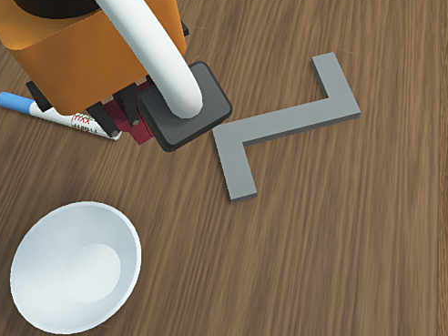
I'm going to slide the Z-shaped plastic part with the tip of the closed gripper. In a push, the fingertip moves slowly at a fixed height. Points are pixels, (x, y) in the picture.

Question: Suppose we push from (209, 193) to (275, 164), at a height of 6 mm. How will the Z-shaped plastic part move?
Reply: It slides, and turns counterclockwise by about 20° (seen from above).
